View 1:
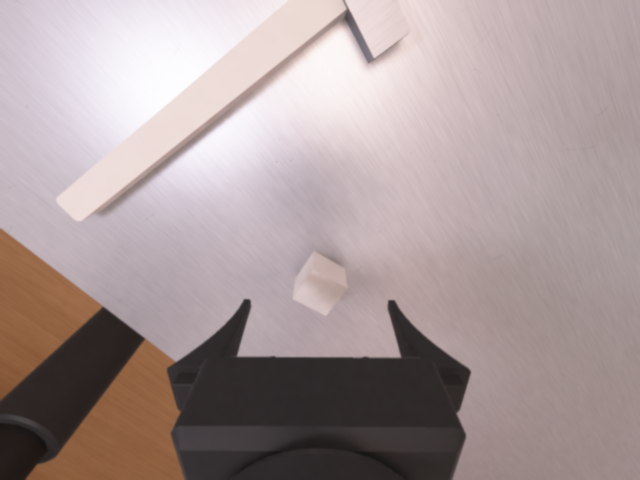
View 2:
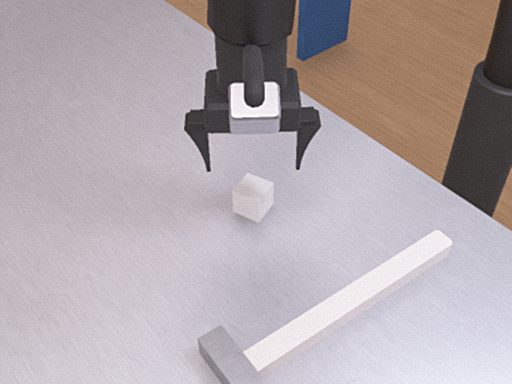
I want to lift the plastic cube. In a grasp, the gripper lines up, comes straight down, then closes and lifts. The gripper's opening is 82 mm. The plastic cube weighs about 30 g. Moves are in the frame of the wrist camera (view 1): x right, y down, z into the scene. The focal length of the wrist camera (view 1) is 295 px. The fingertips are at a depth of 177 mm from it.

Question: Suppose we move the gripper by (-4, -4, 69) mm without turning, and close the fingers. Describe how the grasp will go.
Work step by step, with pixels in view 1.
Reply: Open fingertips: (265, 280) and (363, 281)
Their height above the table: 20 mm
Way in: clear.
The fingers overlap it by 12 mm from their tips.
Width at the pads: 40 mm
Once gripped, the pads press on it about 10° from head-on.
Weight: about 30 g
Center of mass: (319, 282), 6 mm horizontally from the middle of where it's gripped
The pads can hold that.
Answer: It's held firmly, and lifts cleanly.

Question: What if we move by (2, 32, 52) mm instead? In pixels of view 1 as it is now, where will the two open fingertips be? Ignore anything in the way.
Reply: (269, 329) and (375, 330)

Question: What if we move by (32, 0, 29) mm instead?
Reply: (306, 294) and (424, 294)

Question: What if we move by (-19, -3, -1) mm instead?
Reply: (219, 298) and (356, 299)

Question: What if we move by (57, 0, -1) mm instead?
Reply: (345, 303) and (483, 304)

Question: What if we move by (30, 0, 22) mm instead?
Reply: (303, 296) and (424, 296)

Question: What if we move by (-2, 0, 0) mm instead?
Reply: (247, 303) and (384, 304)

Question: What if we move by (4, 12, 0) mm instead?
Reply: (257, 323) and (393, 324)

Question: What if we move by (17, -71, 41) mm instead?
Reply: (287, 194) and (398, 195)
